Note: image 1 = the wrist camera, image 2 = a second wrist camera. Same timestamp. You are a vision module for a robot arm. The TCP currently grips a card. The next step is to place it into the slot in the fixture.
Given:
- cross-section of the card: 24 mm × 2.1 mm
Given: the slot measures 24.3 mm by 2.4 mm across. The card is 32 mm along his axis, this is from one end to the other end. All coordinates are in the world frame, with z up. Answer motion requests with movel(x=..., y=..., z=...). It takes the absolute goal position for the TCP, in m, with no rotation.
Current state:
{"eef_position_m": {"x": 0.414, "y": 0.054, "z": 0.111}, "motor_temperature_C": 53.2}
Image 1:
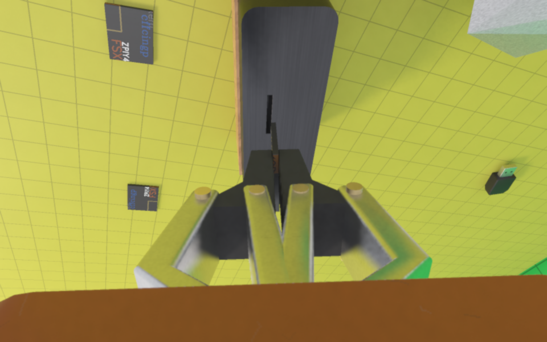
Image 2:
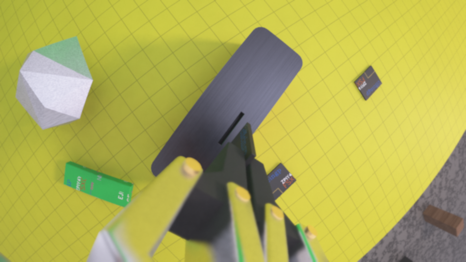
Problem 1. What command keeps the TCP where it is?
movel(x=0.414, y=0.054, z=0.111)
